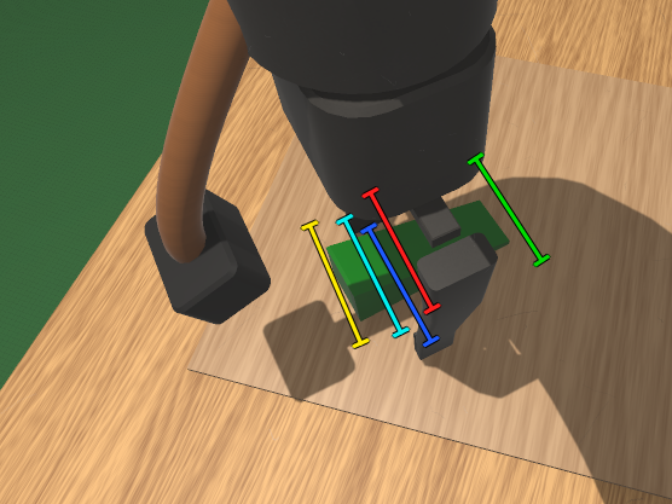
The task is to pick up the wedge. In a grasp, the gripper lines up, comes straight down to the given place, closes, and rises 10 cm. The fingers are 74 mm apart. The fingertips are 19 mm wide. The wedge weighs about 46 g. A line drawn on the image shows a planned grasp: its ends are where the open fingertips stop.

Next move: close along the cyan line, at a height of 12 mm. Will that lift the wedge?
Yes.
